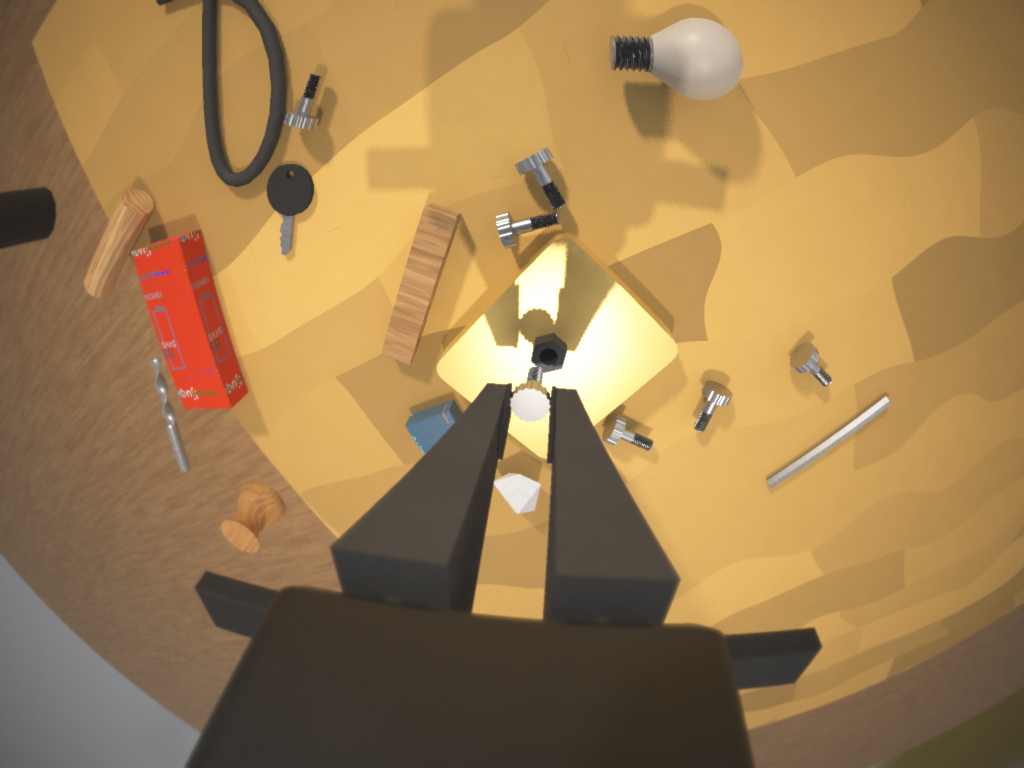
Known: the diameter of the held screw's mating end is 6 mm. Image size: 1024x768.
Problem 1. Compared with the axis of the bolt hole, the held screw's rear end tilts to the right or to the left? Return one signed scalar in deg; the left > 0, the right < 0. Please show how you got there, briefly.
Tip at (536, 371)
20 mm back along its center line: (530, 400)
If it were straight, that would be at (532, 397)
The difference has a component of 1.5 px to the left
At about 2.83 px/mm, that's 1.5 / 2.83 = 0.5 mm
Its rear end leans asin(0.5 / 20) = 1° that way, so its tip points to the right
Answer: 1
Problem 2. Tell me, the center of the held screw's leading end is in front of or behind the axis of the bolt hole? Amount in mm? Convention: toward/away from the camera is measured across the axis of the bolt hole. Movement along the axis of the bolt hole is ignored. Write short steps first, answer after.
Tip at (536, 371), bolt hole at (548, 357)
Gap along the axis ≈ 6.9 mm
Pushed straight in, it lands at (537, 364)
Its miss has a component of 8.2 px away from the viewer
Scale that way ≈ 2.25 px/mm
Offset = 8.2 / 2.25 = 3.6 mm
Answer: 3.6 mm behind
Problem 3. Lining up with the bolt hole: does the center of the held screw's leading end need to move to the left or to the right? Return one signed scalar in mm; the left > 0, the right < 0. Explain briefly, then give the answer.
Tip at (536, 371), bolt hole at (548, 357)
Gap along the axis ≈ 6.9 mm
Pushed straight in, it lands at (537, 364)
Its miss has a component of 10.9 px to the left
Scale that way ≈ 2.51 px/mm
Offset = 10.9 / 2.51 = 4.3 mm
Answer: -4.3
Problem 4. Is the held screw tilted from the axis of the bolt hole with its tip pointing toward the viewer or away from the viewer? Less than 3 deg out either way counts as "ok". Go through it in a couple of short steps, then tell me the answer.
Tip at (536, 371)
20 mm back along its center line: (530, 400)
If it were straight, that would be at (532, 397)
The difference has a component of 3.3 px away from the viewer
At about 2.43 px/mm, that's 3.3 / 2.43 = 1.4 mm
Its rear end leans asin(1.4 / 20) = 4° that way, so its tip points toward the viewer
Answer: Toward
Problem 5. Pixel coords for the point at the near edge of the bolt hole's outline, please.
(549, 348)
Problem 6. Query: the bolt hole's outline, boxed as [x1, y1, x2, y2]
[539, 348, 557, 365]
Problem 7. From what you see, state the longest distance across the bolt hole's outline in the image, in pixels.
19
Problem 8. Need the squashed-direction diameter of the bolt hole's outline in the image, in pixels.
17
